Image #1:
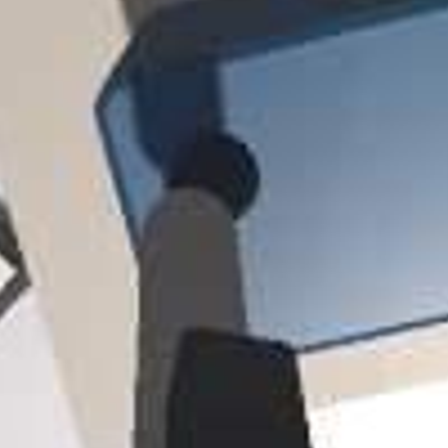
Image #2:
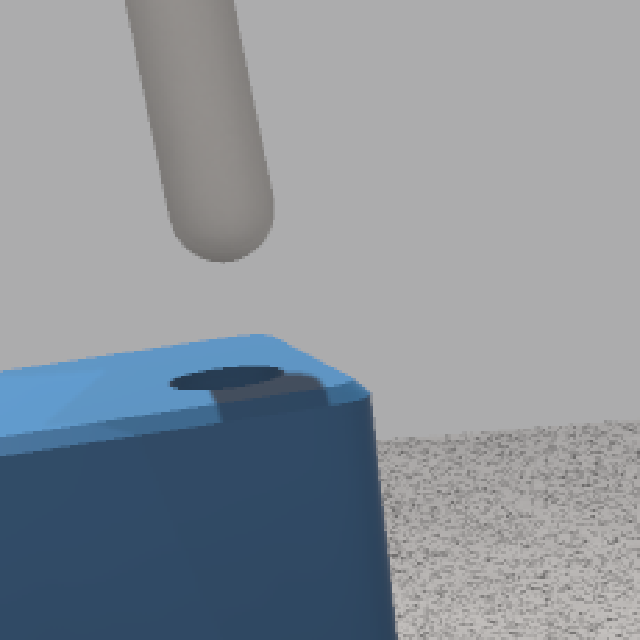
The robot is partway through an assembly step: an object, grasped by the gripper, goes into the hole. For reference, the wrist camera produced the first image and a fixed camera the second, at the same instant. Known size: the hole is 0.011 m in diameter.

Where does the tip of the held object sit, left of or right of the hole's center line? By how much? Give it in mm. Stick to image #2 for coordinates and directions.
right, 1.8 mm

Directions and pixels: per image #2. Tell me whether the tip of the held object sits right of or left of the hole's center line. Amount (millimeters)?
right, 1.8 mm

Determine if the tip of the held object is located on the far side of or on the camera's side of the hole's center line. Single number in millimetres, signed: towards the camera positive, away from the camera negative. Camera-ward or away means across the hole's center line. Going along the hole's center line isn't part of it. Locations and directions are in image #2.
-2.1

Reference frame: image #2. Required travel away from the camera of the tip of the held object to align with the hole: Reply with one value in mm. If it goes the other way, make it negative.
-2.1

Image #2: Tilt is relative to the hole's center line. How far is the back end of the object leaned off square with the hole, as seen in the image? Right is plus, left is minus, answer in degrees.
-5°

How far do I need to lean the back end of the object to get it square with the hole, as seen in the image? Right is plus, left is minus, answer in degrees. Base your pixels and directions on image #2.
5°
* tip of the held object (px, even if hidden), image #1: [188, 222]
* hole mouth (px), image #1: [211, 178]
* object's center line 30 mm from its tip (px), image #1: [192, 317]
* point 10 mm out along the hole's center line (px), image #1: [205, 201]
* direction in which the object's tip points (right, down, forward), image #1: [-0.05, -0.38, 0.92]
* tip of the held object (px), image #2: [231, 259]
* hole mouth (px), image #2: [226, 377]
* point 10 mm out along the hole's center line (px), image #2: [214, 273]
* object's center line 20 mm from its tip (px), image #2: [189, 53]
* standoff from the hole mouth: 10.8 mm
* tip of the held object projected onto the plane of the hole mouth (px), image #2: [244, 372]
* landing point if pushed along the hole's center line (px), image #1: [196, 196]

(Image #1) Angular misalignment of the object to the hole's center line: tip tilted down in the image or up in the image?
up

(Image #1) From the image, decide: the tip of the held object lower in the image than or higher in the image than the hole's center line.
lower

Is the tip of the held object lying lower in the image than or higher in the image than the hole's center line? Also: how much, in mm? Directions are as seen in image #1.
lower, 2.1 mm
